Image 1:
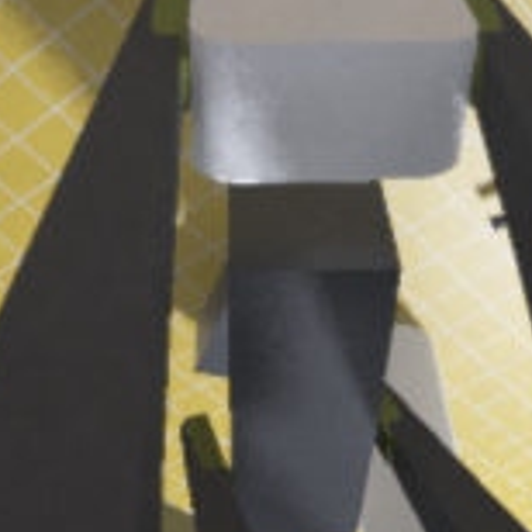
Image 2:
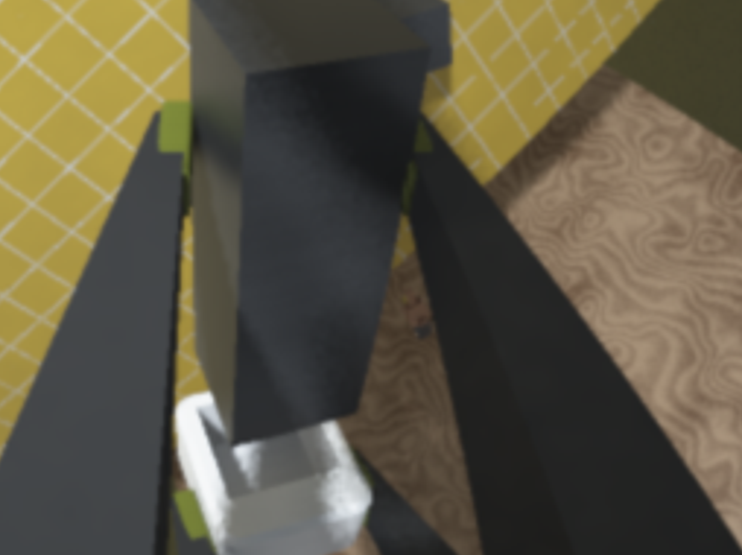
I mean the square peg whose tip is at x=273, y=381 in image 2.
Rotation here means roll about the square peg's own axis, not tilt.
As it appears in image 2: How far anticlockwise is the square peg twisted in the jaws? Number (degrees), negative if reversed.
17
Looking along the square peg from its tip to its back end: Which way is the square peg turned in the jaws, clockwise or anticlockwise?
clockwise
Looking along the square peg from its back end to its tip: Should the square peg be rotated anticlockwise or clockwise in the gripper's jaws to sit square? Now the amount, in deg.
clockwise, 17°
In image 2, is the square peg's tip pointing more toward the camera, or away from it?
away
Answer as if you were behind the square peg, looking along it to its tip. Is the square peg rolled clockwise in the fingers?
no
